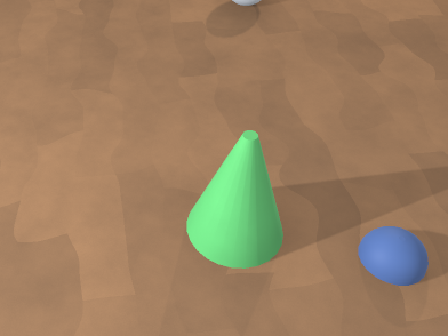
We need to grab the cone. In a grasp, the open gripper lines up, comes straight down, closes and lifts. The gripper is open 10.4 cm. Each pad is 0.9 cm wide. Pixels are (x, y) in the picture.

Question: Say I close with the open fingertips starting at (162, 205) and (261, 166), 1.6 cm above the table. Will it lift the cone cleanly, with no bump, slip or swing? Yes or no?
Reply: No
